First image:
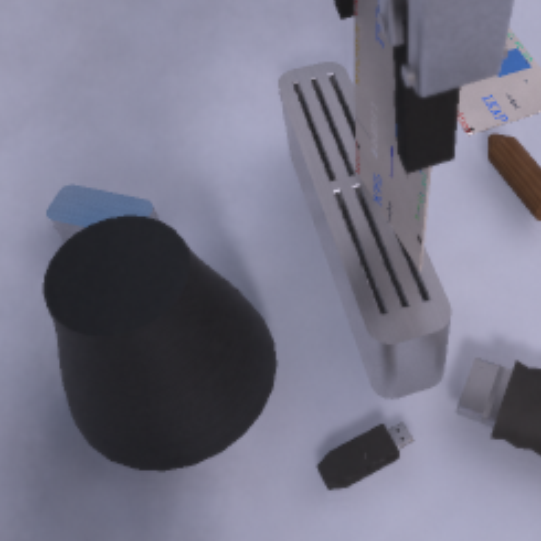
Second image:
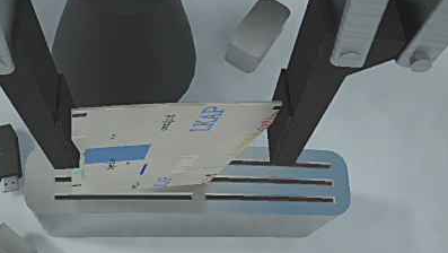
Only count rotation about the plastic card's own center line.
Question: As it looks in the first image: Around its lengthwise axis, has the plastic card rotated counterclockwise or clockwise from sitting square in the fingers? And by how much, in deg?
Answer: Counterclockwise, 5°
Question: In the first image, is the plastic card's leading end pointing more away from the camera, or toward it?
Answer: Away
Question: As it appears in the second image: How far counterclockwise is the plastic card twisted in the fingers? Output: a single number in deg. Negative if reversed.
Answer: +5
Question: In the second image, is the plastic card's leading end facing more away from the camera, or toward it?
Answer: Away
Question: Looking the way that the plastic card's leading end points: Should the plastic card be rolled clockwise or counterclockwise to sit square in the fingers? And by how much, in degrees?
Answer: Clockwise, 5°
